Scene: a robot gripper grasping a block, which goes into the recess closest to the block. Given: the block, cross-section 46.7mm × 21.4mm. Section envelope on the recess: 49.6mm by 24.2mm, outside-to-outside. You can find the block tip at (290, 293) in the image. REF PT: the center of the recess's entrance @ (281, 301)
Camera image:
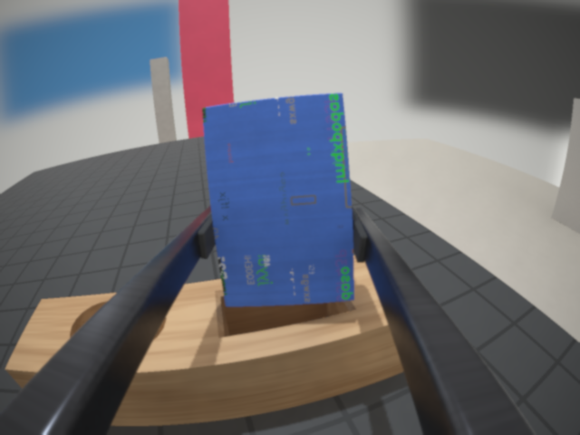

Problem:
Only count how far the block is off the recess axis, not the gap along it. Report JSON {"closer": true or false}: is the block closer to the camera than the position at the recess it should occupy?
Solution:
{"closer": true}
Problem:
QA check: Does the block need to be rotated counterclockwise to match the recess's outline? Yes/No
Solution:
Yes
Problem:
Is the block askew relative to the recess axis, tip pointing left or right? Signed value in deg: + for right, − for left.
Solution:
+1.9
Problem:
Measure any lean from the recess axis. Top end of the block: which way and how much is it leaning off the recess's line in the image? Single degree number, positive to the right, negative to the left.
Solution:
-1.9°
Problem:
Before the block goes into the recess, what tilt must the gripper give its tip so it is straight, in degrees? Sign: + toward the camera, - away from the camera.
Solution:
-15.9°
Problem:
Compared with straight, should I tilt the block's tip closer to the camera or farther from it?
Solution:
Farther from the camera.
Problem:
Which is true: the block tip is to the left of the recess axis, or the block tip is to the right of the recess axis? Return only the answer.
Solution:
Right
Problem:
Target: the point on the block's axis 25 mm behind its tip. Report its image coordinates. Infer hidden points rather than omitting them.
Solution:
(284, 230)
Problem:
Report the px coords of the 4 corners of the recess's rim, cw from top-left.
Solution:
(219, 292), (328, 273), (349, 307), (223, 333)
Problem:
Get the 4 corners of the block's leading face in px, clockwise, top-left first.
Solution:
(238, 284), (346, 278), (354, 300), (225, 307)
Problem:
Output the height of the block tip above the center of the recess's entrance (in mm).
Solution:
5.7
